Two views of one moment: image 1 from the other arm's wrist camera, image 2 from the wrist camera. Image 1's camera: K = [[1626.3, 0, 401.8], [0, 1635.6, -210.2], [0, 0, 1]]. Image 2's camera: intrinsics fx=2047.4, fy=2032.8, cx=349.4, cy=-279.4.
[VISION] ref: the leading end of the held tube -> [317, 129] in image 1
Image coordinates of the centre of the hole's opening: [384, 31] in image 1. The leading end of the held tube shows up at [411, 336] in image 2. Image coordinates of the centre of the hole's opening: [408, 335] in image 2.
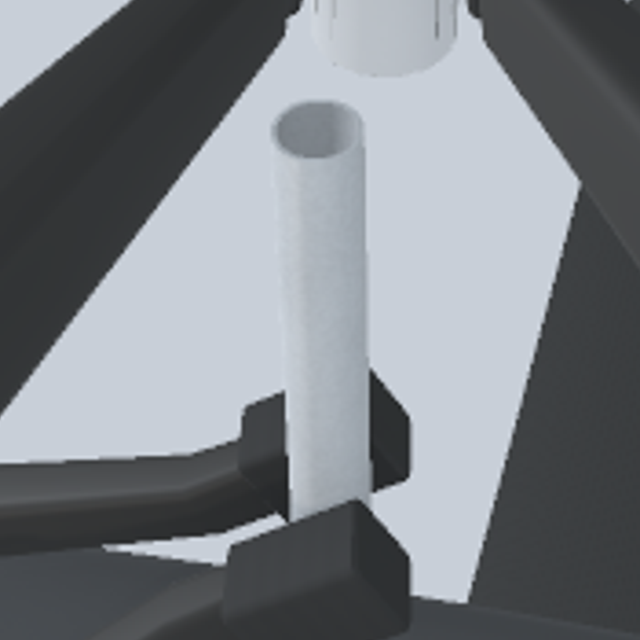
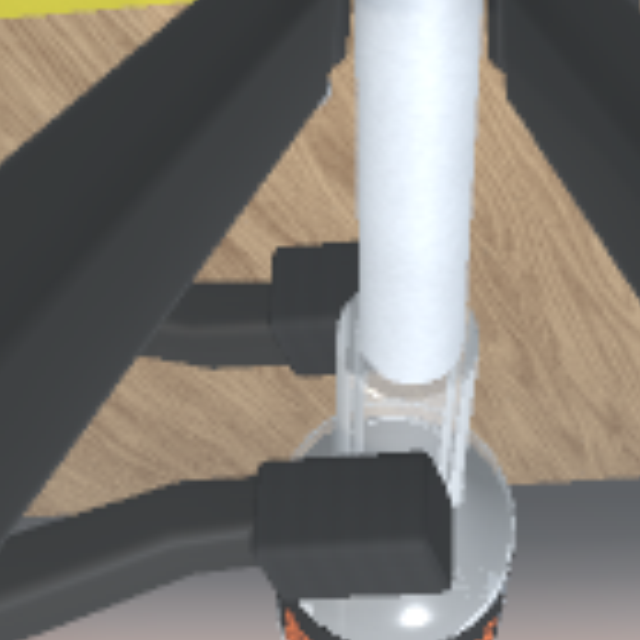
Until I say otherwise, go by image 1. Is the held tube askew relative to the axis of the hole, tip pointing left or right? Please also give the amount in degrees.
left, 1°
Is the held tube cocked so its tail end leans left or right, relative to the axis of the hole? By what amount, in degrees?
right, 1°
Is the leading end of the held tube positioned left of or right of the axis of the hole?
left
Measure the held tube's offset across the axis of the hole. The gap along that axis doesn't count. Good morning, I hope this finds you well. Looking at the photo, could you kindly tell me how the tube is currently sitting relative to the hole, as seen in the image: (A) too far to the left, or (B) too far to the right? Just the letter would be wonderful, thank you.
A
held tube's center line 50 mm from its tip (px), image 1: [330, 478]
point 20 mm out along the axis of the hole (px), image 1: [381, 191]
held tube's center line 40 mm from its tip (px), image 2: [417, 63]
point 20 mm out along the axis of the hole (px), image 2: [416, 225]
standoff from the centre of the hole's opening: 12.1 mm
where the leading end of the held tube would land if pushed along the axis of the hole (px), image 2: [407, 399]
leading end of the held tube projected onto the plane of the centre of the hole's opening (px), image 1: [316, 30]
